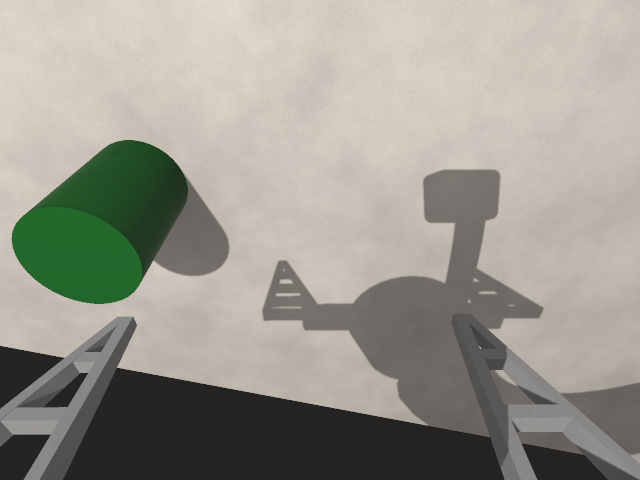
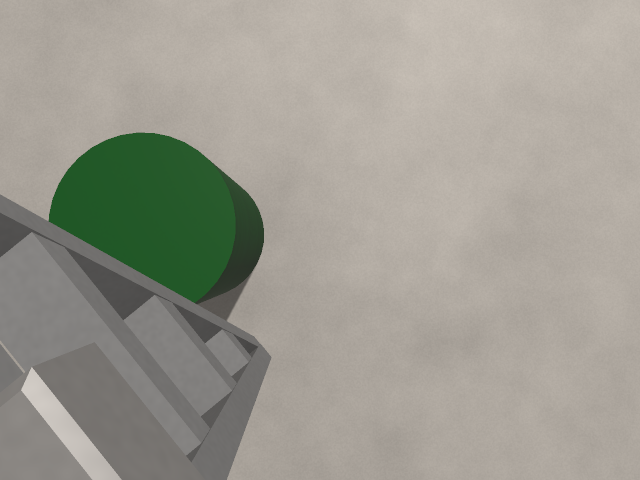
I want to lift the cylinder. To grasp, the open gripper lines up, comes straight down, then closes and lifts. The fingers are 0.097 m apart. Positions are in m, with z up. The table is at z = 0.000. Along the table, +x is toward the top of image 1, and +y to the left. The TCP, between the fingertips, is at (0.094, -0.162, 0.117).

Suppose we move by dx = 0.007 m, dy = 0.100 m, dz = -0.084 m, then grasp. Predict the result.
It slips out as the fingers close.
